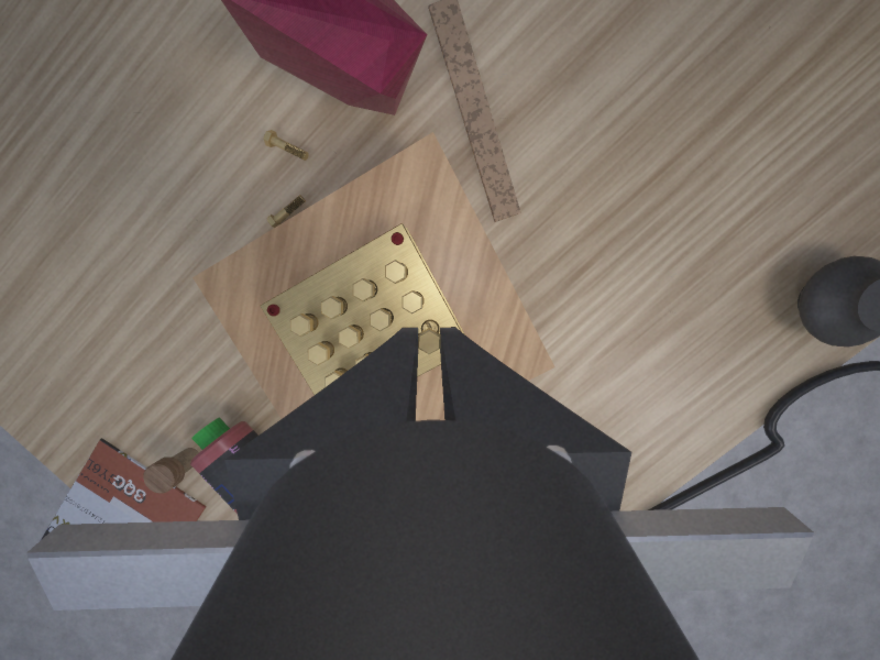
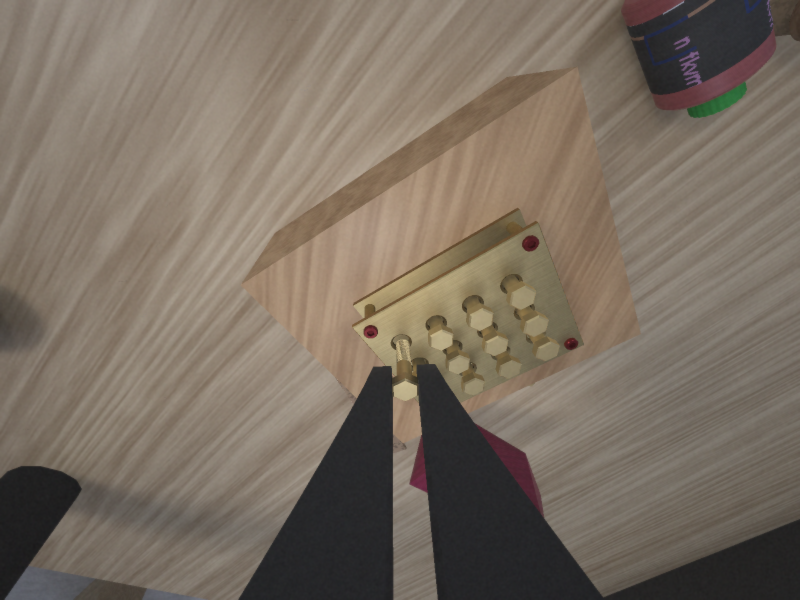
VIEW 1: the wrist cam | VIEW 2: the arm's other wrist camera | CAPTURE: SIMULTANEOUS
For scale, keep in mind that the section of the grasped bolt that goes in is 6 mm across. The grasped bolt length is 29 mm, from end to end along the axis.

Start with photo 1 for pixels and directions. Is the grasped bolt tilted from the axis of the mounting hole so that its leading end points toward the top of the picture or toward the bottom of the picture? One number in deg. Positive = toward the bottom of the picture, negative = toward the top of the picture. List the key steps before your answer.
Leading end at (428, 327)
20 mm back along its center line: (429, 337)
If it were straight, that would be at (425, 334)
The difference has a component of 3.2 px toward the bottom of the picture
At about 2.26 px/mm, that's 3.2 / 2.26 = 1.4 mm
Its rear end leans asin(1.4 / 20) = 4° that way, so its leading end points toward the top of the picture
Answer: -4
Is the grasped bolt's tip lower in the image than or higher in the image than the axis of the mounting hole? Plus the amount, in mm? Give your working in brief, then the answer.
Leading end at (428, 327), mounting hole at (430, 328)
Gap along the axis ≈ 0.4 mm
Pushed straight in, it lands at (429, 327)
Its miss has a component of 1.1 px toward the top of the picture
Scale that way ≈ 2.01 px/mm
Offset = 1.1 / 2.01 = 0.5 mm
Answer: 0.5 mm higher
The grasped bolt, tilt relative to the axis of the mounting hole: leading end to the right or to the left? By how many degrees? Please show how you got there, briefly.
Leading end at (428, 327)
20 mm back along its center line: (429, 337)
If it were straight, that would be at (425, 334)
The difference has a component of 3.3 px to the right
At about 2.29 px/mm, that's 3.3 / 2.29 = 1.4 mm
Its rear end leans asin(1.4 / 20) = 4° that way, so its leading end points to the left
Answer: 4 degrees left
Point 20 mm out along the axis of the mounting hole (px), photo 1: (427, 335)
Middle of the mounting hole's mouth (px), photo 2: (401, 342)
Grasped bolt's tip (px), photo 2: (402, 344)
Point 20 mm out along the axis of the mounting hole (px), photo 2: (406, 375)
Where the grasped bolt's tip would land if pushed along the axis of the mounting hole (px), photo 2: (402, 343)
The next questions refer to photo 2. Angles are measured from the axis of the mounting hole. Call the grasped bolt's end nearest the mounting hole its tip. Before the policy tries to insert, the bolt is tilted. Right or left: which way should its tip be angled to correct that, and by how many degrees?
Left, 4 degrees
